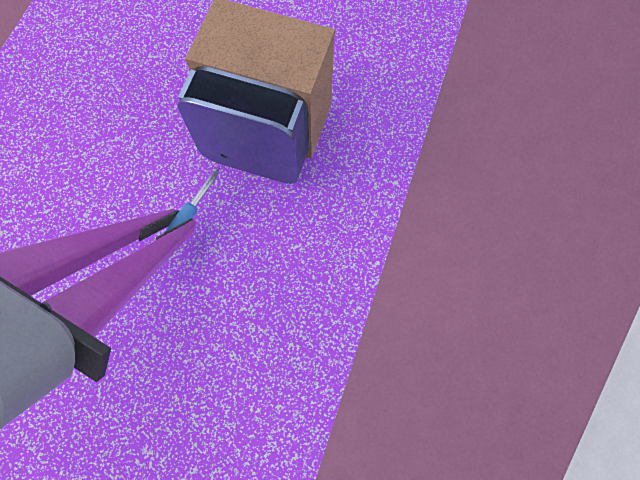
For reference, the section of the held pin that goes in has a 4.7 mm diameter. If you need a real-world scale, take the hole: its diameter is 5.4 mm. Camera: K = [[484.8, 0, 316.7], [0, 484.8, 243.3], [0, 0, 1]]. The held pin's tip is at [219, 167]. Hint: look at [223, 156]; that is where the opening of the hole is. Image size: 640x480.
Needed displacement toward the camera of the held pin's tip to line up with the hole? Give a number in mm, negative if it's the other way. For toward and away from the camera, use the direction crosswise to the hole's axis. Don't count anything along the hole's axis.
1
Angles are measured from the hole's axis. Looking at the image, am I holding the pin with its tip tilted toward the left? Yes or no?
No
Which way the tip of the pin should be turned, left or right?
It should be turned to the left.
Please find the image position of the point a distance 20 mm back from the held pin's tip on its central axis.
[203, 190]
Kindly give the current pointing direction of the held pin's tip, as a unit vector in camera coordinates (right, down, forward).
[0.51, -0.82, 0.27]
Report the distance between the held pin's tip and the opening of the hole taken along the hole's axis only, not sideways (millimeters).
9
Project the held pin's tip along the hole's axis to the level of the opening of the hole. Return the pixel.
[224, 156]
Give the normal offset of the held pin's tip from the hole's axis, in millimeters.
1
